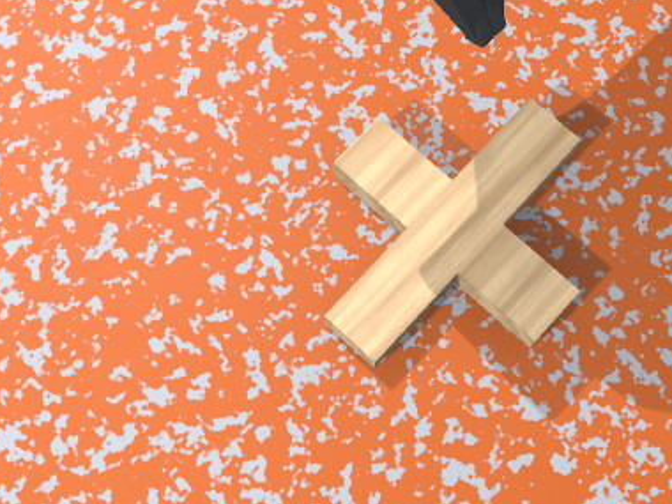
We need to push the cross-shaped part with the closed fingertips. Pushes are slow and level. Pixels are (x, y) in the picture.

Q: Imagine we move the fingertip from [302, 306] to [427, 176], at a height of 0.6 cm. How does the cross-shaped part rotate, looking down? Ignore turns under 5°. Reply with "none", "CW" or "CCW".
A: CW
